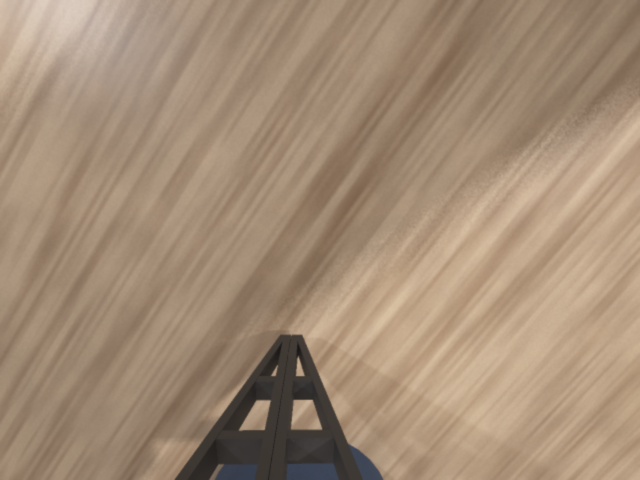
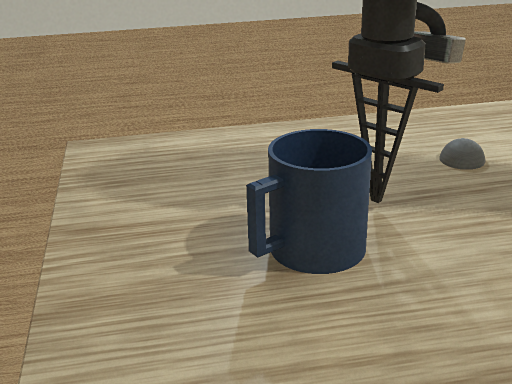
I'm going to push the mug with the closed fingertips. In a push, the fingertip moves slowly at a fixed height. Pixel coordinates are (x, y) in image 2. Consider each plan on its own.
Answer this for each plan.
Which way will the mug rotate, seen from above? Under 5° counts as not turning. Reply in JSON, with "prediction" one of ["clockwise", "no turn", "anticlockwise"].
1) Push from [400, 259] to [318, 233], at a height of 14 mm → {"prediction": "anticlockwise"}
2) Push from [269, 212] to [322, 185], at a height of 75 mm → {"prediction": "anticlockwise"}
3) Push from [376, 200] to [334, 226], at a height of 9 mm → {"prediction": "no turn"}
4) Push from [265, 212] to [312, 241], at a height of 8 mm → {"prediction": "no turn"}
